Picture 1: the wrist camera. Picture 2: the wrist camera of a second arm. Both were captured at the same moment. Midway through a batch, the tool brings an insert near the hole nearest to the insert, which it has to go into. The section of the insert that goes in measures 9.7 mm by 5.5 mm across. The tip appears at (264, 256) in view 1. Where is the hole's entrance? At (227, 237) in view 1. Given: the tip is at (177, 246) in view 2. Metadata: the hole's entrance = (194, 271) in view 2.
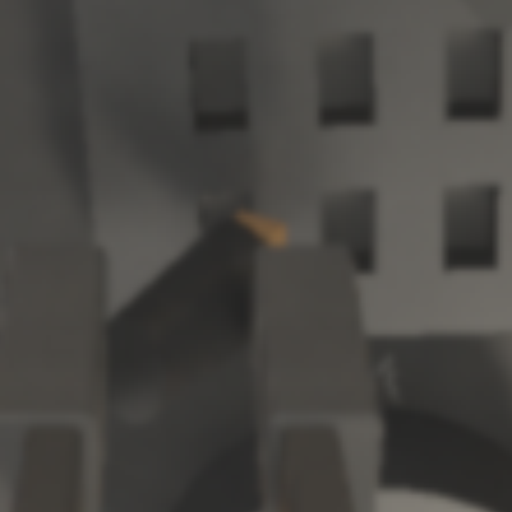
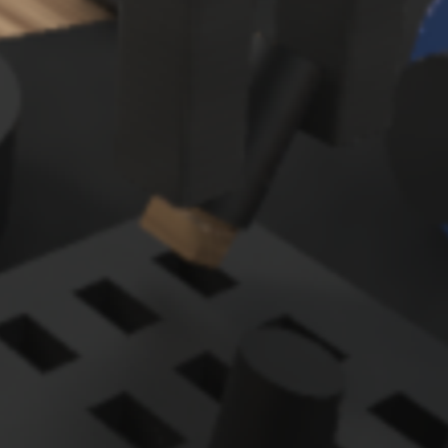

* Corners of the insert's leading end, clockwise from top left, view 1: (244, 212), (287, 224), (284, 300), (243, 288)
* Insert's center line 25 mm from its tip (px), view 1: (141, 360)
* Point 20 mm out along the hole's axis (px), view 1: (223, 322)
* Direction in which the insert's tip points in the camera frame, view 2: [-0.43, 0.86, 0.27]
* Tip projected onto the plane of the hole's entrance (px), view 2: (171, 281)
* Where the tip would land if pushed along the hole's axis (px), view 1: (264, 235)

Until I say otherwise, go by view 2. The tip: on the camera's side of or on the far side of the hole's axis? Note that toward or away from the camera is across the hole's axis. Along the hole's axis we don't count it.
Camera's side

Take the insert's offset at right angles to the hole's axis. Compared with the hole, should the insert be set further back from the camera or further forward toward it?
Further back

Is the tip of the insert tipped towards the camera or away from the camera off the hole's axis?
Towards

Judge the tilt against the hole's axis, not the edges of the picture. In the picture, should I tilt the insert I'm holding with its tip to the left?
No

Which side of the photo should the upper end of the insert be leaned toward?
The left.
